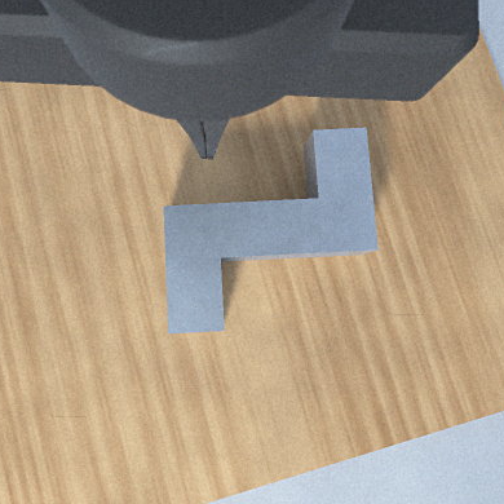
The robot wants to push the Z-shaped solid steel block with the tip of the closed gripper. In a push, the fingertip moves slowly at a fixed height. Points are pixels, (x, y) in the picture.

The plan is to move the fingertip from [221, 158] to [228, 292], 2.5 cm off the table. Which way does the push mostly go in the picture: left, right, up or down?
down

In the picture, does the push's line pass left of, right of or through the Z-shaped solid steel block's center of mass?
Left of it

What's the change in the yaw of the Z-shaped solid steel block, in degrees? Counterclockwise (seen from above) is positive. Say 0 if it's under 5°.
39
